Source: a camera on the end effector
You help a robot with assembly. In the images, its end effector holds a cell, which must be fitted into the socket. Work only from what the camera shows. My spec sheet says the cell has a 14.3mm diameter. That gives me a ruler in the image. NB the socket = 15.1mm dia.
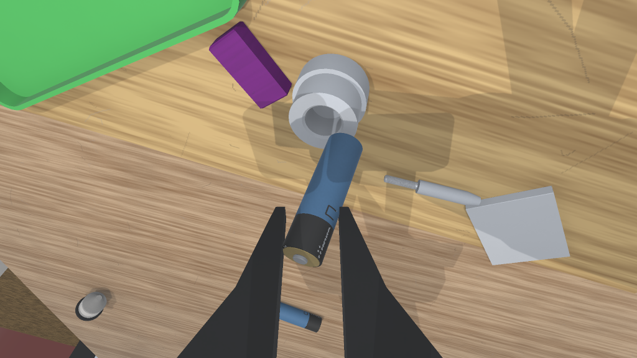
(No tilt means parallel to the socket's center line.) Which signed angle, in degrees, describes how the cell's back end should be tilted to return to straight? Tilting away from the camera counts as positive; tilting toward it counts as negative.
-10.4°
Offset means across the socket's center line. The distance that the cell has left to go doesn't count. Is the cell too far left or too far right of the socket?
right
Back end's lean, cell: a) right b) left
b
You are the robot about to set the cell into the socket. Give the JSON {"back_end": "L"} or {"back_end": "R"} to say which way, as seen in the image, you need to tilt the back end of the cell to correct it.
{"back_end": "R"}
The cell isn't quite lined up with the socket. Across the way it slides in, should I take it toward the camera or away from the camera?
toward
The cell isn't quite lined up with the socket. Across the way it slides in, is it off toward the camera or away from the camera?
away
